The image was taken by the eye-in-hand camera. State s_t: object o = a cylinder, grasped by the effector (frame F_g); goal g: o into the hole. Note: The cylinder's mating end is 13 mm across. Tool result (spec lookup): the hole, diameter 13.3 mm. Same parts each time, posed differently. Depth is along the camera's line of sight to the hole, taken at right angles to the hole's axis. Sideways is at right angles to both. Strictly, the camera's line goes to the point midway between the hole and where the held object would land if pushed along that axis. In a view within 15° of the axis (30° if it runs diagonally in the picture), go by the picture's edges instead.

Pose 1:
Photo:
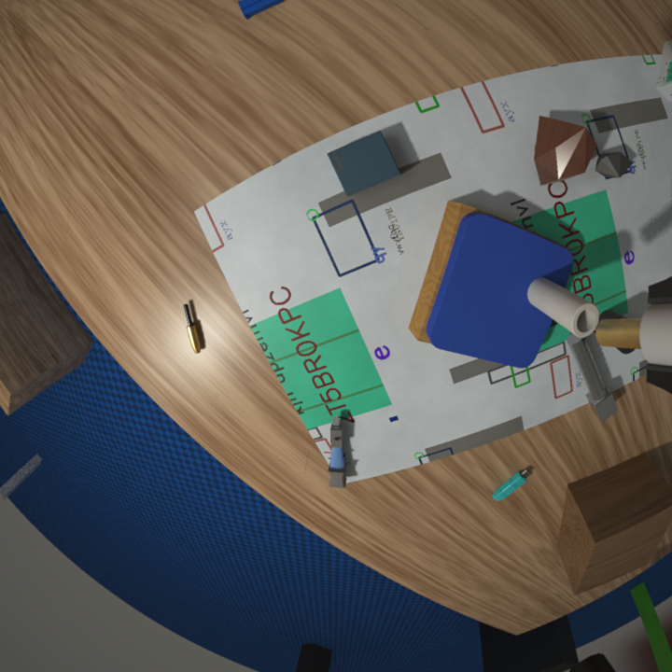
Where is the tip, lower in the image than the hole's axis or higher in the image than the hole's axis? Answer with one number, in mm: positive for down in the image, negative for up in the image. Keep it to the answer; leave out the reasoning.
-0.1
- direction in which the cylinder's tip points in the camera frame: [-0.02, -0.01, 1.00]

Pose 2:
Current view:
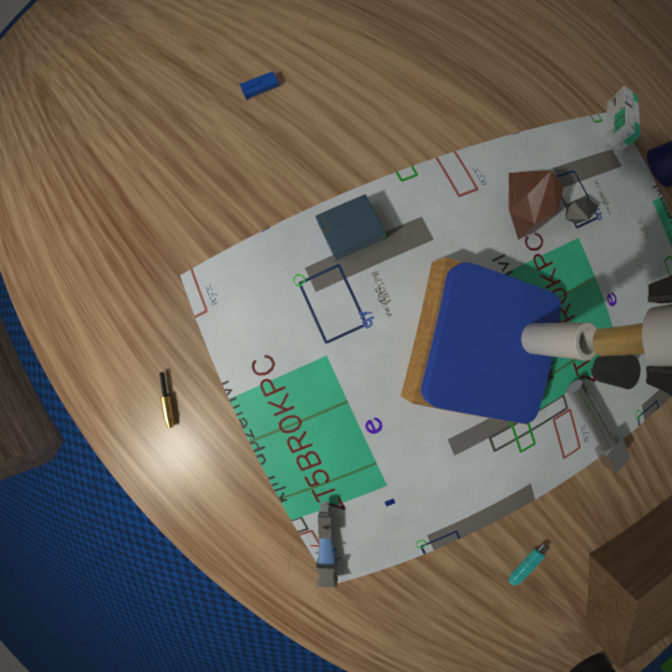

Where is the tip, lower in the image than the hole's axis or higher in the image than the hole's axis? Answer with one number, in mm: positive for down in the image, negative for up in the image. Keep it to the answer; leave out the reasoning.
0.1

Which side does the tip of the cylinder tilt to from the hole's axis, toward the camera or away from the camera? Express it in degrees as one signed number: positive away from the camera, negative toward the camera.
-3.8
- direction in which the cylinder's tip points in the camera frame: [-0.13, 0.09, 0.99]

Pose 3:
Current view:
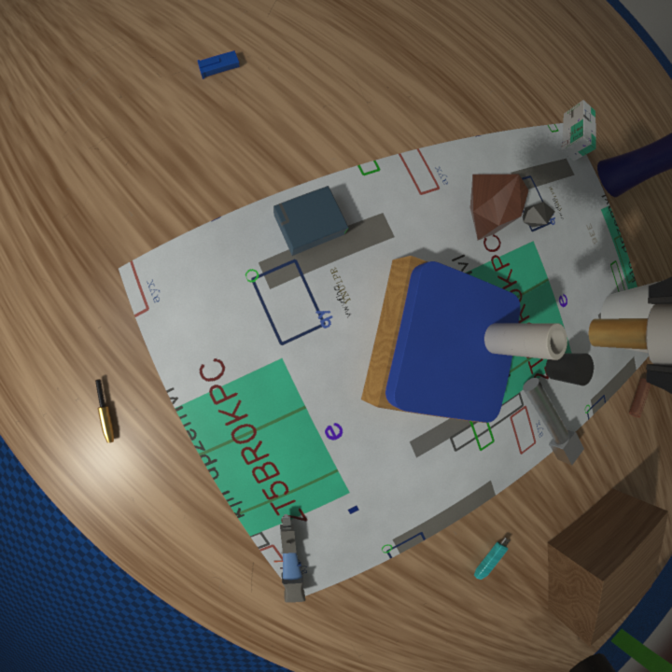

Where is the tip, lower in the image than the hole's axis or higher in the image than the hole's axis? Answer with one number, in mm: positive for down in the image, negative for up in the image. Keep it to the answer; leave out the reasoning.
-5.1

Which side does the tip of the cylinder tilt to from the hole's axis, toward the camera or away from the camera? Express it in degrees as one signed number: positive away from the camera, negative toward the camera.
0.0
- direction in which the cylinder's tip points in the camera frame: [-0.28, -0.02, 0.96]

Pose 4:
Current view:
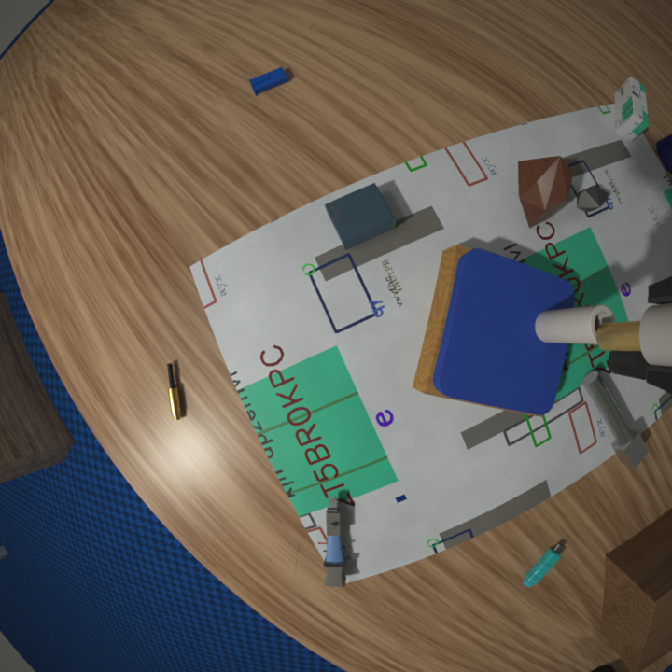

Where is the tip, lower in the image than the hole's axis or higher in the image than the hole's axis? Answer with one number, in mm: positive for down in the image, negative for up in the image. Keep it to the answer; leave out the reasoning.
5.8

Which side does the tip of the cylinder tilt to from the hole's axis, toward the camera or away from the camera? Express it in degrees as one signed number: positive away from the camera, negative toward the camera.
0.5
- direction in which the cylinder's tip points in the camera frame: [-0.01, 0.03, 1.00]

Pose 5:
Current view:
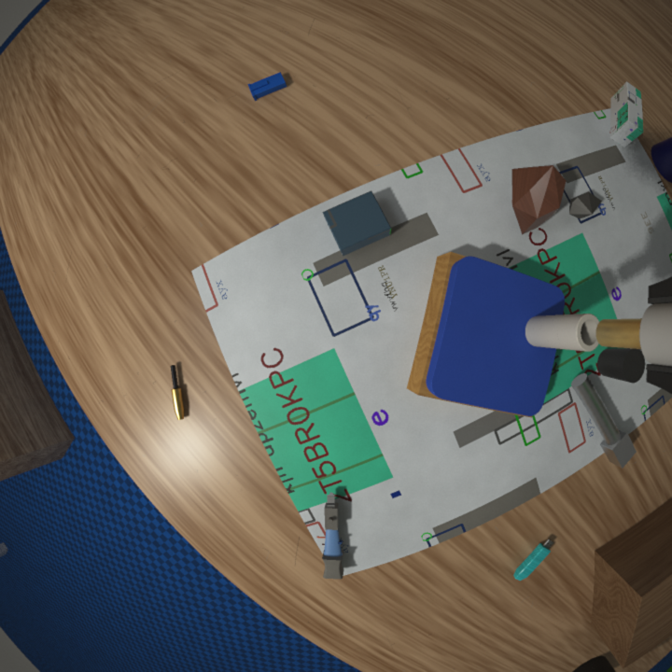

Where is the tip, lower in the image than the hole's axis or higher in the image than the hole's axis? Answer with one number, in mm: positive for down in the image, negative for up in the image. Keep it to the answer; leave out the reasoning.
0.0

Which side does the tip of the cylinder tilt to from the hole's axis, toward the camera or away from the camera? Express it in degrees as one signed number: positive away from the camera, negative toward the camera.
0.0
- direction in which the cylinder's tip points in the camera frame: [-0.02, -0.01, 1.00]

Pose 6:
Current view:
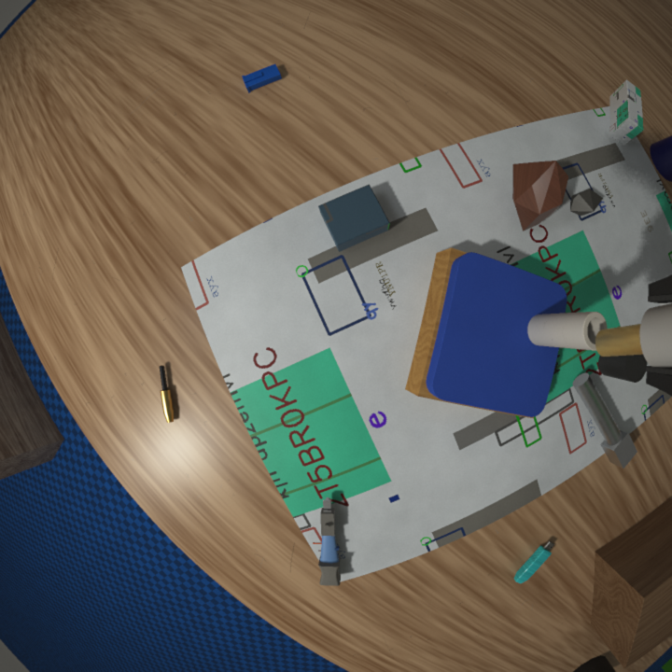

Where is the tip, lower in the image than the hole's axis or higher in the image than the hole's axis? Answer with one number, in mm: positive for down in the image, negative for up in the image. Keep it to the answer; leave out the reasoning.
5.7

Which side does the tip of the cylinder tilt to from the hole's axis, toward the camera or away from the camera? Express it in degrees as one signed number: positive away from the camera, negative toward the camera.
0.8
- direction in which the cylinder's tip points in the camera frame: [-0.04, 0.10, 0.99]

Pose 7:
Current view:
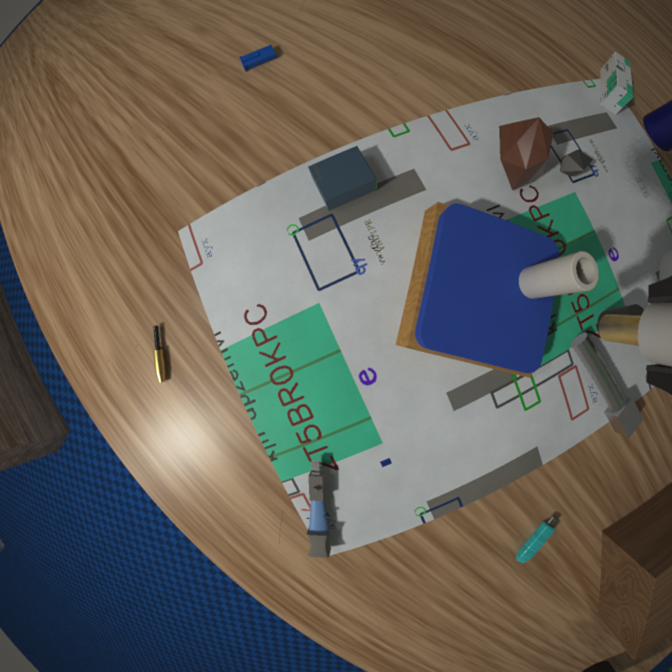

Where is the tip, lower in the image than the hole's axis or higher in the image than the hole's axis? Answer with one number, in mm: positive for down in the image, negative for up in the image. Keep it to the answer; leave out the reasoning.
28.2

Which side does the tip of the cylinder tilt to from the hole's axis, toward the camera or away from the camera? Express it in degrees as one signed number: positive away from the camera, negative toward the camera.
4.5
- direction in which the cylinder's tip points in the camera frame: [0.05, -0.07, 1.00]

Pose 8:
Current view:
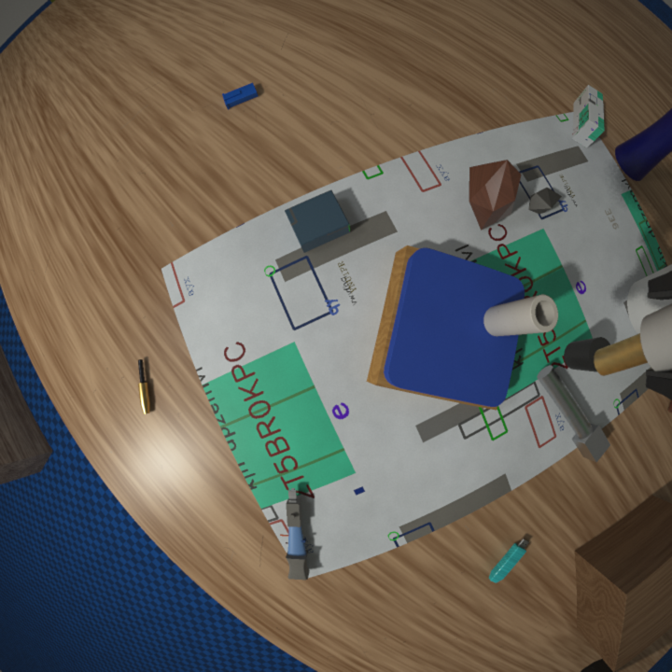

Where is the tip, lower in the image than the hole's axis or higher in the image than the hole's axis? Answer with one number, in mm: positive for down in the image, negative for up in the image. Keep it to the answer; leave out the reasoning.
25.7

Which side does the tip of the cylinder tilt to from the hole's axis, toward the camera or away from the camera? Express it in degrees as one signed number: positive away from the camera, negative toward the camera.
-2.6
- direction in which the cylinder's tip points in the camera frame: [-0.11, 0.29, 0.95]
